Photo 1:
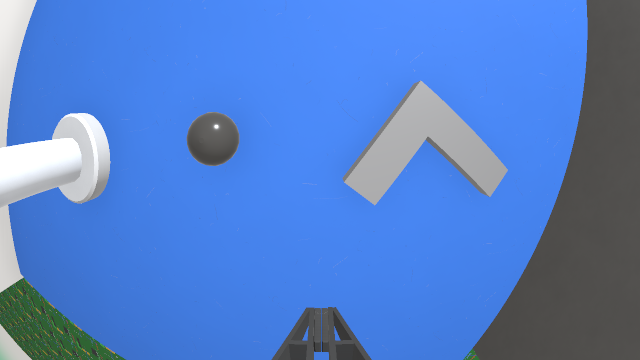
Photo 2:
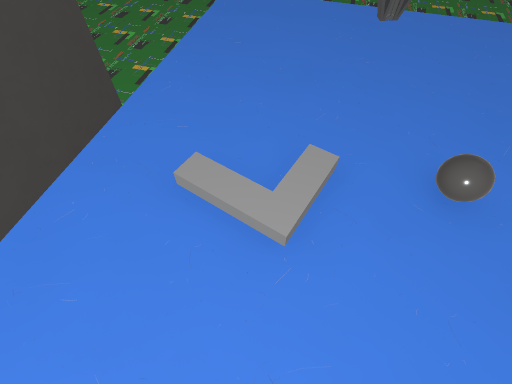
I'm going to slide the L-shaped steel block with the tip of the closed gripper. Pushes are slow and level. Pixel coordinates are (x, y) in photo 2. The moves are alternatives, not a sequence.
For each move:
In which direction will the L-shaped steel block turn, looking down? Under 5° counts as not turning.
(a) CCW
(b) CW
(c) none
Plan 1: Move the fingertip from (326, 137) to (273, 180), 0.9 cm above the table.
c
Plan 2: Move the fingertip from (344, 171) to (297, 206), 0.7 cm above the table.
c
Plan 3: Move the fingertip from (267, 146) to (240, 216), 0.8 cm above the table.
a
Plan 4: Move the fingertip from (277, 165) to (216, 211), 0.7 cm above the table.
a
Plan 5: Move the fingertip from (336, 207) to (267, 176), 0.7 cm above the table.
a
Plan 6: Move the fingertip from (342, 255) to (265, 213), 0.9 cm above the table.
b
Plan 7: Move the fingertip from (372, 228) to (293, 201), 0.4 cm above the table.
c
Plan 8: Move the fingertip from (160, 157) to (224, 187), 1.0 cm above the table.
a
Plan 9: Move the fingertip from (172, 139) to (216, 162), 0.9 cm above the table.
c
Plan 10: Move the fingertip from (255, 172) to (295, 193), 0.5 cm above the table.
b
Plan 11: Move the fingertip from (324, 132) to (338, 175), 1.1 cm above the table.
b
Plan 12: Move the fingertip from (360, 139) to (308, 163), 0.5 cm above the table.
c
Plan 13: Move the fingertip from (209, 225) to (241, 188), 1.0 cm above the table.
b
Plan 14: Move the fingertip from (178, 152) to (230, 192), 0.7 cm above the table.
a
